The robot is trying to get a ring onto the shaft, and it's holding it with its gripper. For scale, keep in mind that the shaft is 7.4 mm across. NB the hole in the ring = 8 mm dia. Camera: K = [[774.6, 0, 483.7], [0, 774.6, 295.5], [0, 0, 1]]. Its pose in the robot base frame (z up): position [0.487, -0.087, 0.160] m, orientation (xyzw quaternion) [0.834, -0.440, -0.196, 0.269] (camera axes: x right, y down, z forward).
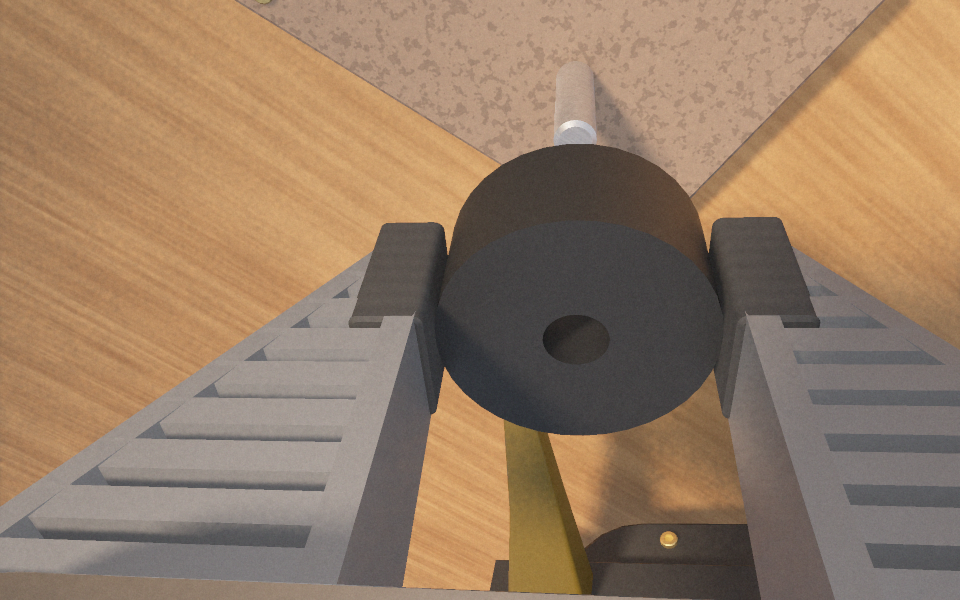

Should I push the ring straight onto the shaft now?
Yes. It's lined up and straight, so push it straight on.
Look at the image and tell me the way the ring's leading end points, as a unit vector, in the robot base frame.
[0.00, 0.00, -1.00]
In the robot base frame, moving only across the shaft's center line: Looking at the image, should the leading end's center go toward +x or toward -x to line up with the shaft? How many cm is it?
-x, 0.02 cm
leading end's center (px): [575, 254]
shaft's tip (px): [575, 142]
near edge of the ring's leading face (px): [575, 142]
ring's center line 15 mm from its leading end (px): [576, 326]
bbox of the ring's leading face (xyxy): [453, 142, 703, 346]
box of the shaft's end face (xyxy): [558, 126, 592, 157]
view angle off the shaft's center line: 27.3°
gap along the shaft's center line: 3.37 cm
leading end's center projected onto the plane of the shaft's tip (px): [575, 140]
